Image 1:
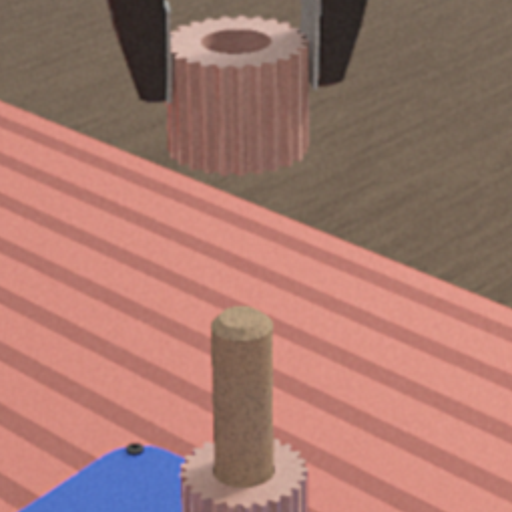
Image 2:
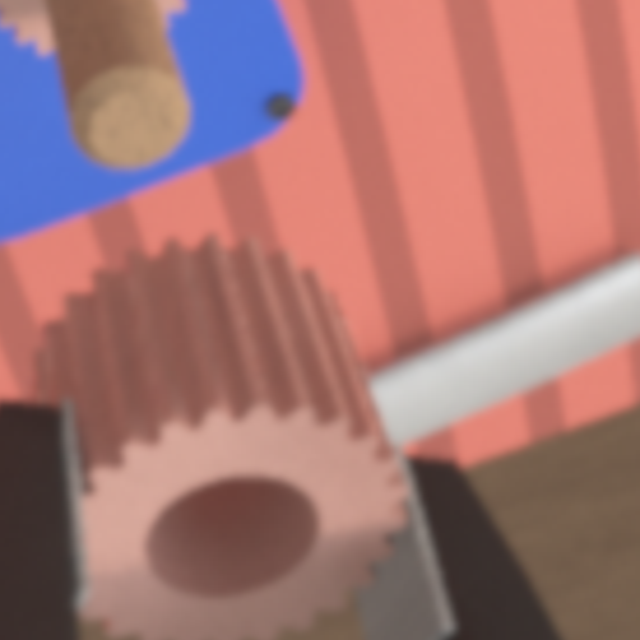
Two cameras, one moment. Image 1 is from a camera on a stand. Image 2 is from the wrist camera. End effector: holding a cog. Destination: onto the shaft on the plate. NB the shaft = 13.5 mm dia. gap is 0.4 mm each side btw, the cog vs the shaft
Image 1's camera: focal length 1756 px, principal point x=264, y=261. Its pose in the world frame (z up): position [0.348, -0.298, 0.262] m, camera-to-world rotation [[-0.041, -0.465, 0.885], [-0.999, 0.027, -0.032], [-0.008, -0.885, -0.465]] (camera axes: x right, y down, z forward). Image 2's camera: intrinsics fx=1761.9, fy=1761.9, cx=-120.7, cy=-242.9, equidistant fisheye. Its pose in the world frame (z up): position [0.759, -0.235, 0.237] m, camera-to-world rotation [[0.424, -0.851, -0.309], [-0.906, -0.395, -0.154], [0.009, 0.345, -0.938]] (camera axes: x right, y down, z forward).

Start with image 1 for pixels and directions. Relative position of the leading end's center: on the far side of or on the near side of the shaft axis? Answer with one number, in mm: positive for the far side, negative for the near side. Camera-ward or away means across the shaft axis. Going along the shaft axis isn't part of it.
0.0
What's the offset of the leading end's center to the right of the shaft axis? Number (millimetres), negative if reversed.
0.0
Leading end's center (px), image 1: x=238, y=146
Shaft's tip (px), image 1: x=241, y=316
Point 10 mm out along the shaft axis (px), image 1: x=240, y=276
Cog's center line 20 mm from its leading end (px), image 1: x=236, y=54
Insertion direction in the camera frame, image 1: [0.01, 0.89, 0.47]
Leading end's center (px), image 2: x=190, y=361
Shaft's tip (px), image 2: x=132, y=128
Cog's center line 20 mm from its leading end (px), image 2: x=227, y=514
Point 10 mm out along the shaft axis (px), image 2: x=145, y=179
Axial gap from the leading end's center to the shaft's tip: 40.1 mm
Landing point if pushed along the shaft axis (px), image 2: x=132, y=128
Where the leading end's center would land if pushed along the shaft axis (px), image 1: x=241, y=317
